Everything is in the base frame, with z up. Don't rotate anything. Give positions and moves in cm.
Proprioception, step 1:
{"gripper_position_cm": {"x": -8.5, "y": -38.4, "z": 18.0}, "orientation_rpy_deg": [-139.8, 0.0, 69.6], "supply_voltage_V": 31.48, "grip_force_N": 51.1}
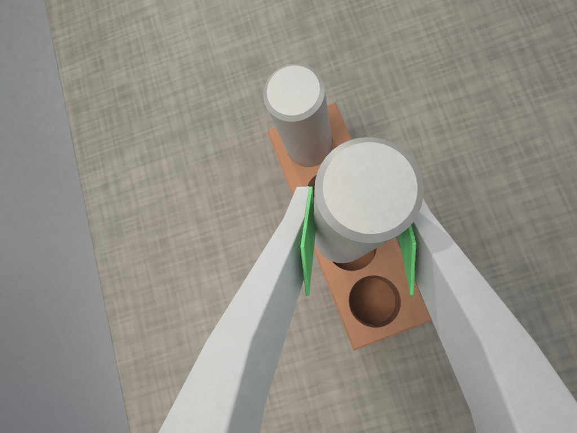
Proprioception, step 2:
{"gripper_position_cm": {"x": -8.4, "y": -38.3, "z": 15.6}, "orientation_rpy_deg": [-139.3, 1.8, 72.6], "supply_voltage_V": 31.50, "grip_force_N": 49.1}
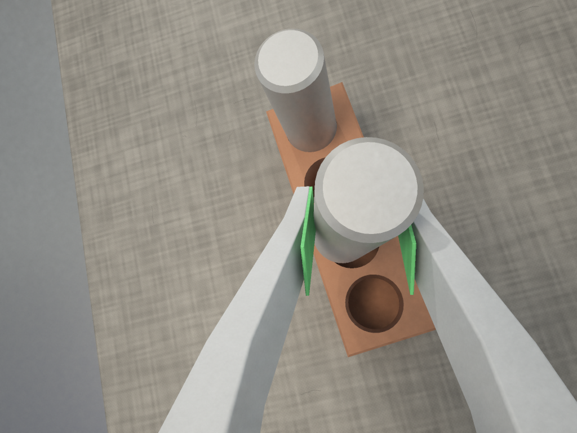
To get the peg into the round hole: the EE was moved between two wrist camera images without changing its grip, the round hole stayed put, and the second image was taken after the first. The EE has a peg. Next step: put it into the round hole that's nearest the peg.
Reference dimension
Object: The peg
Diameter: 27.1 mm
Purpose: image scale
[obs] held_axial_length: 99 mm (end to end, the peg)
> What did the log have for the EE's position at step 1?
{"x": -8.5, "y": -38.4, "z": 18.0}
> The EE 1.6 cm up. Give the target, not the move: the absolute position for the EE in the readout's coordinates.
{"x": -8.4, "y": -38.3, "z": 17.2}
